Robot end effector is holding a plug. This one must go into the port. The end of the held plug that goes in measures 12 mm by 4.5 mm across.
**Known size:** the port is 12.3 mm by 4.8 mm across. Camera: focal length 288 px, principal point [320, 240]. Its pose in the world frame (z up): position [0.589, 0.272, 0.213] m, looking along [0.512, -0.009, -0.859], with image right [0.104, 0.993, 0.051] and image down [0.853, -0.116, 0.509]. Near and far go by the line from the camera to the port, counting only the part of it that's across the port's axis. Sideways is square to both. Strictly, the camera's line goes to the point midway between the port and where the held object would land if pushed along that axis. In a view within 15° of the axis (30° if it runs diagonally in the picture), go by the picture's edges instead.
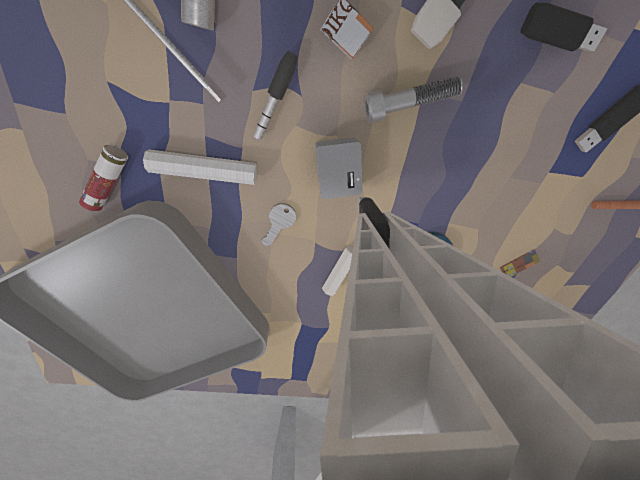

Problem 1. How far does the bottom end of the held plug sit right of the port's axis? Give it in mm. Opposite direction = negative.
+0.2
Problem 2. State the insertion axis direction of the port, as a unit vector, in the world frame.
[0.00, 0.00, -1.00]
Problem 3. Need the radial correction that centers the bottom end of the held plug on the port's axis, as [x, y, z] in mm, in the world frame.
[-0.6, -0.5, 0.0]
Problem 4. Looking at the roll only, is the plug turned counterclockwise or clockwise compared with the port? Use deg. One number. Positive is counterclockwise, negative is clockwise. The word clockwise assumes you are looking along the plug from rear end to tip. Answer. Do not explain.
-3
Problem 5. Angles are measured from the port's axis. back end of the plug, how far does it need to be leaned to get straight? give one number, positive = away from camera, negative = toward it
+8°
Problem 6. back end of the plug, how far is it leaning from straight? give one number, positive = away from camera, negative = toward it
-8°
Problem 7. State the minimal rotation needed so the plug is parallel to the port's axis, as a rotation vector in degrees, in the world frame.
[-1, 8, 0]
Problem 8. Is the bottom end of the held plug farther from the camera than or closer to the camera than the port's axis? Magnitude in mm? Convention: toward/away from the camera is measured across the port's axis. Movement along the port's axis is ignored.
farther, 0.7 mm
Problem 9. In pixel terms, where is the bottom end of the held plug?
[362, 206]
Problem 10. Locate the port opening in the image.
[350, 180]
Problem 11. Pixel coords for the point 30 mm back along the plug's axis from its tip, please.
[372, 224]
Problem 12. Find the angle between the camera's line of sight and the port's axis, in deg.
21°
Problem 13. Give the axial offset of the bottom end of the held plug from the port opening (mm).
45.4 mm
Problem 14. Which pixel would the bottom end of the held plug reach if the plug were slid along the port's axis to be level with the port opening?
[351, 180]
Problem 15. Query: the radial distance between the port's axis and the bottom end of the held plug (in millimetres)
0.8 mm
